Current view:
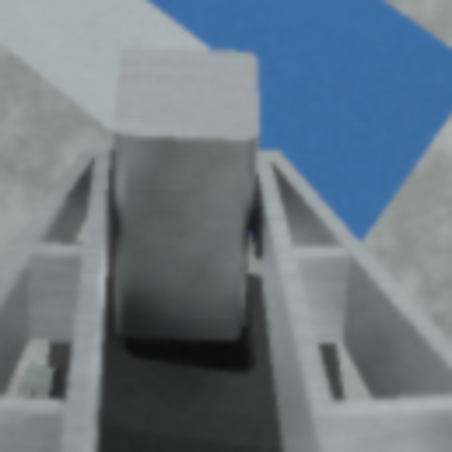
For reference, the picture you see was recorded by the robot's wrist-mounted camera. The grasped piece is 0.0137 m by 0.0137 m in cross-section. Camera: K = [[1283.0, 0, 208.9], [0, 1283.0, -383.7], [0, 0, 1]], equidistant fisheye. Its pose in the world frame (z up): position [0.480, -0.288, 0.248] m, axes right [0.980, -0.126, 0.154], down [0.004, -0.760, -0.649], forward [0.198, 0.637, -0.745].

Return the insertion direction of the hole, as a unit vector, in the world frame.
[-0.21, -0.50, -0.84]
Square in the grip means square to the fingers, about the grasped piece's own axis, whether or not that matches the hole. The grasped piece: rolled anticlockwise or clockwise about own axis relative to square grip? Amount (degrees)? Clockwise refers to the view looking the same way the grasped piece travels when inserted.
clockwise, 2°
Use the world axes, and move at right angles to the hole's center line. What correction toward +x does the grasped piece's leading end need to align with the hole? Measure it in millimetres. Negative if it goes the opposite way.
2
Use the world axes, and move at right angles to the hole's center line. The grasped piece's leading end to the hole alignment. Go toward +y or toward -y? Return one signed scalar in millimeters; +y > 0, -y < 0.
-1
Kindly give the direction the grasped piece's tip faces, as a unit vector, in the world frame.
[0.02, -0.52, -0.85]
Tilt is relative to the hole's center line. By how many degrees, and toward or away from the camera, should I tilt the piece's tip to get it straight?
5 degrees, toward the camera.
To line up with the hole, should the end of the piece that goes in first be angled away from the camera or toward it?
toward
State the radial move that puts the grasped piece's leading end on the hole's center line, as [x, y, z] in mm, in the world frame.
[1.7, -0.8, 0.0]
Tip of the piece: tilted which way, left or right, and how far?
12° to the right
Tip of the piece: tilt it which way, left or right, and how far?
12° to the left
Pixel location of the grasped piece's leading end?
(179, 293)
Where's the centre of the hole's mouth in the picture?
(187, 316)
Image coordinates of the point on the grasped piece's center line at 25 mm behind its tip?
(186, 129)
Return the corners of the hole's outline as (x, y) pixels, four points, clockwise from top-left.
(127, 263), (244, 283), (251, 371), (125, 352)
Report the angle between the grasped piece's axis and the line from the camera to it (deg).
42°
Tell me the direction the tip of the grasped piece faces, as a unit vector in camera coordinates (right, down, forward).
[-0.04, 0.95, 0.31]
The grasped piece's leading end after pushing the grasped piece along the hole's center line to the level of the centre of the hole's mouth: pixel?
(171, 311)
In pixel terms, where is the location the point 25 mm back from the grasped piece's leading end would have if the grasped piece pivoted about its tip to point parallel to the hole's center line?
(244, 131)
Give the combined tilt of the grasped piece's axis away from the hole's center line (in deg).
14°
